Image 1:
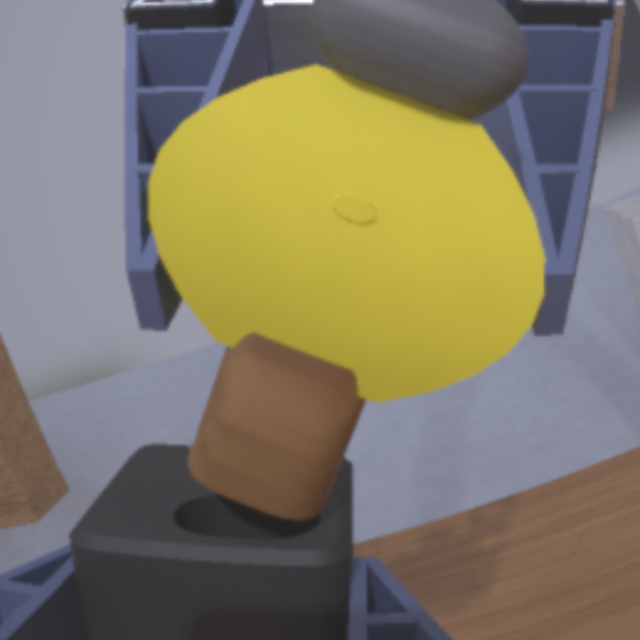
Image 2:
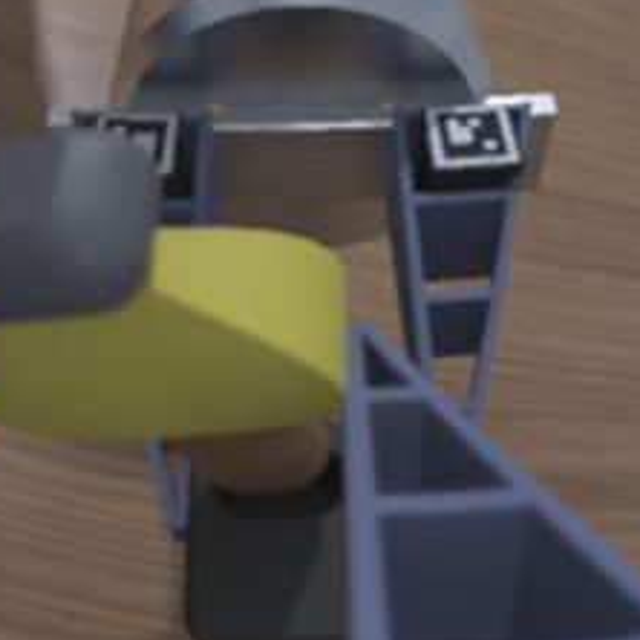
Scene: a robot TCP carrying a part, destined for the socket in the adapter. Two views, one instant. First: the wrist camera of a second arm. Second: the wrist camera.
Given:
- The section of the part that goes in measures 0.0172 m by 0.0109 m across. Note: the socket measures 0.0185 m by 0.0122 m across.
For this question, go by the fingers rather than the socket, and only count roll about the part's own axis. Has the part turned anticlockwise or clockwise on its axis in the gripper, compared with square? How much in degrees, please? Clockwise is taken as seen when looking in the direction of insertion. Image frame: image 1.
0°
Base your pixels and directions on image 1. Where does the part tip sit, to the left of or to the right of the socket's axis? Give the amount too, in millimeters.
1 mm right
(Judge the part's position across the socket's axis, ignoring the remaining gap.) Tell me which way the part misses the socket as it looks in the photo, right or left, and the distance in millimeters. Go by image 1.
Right, 1 millimeter
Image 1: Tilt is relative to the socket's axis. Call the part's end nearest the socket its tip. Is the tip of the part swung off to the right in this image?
No.
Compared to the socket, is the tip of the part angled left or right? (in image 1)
Left.
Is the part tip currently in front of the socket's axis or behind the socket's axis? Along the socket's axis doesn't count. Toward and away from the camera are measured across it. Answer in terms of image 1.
in front
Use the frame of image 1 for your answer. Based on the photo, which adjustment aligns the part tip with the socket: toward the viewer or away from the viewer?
away
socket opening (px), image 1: (246, 515)
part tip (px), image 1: (253, 487)
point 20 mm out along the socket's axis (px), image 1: (240, 364)
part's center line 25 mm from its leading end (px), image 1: (324, 298)
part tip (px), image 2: (269, 456)
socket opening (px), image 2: (281, 480)
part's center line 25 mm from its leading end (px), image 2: (183, 380)
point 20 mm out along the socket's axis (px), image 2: (275, 423)
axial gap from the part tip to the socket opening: 5 mm
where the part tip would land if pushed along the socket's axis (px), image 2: (271, 468)
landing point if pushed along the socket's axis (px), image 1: (255, 522)
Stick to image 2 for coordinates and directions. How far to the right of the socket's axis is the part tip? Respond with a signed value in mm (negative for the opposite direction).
-1
